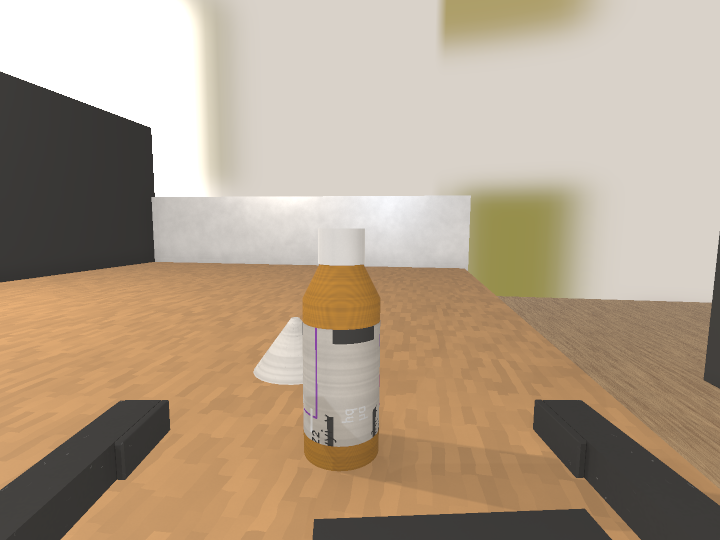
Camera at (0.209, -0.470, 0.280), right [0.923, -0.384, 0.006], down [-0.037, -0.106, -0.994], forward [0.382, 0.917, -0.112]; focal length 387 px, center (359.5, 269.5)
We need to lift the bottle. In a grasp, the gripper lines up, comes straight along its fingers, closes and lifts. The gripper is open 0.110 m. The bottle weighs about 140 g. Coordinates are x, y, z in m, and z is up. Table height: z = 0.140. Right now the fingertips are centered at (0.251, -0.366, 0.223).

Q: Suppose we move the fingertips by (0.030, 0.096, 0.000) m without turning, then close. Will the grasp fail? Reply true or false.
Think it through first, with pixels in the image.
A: Open fingertips: (242, 327) and (437, 328)
Their height above the table: 0.083 m
Way in: clear.
The fingers overlap it by 0.005 m from their tips.
They only catch its edge, so the first finger pushes it aside.
Answer: true
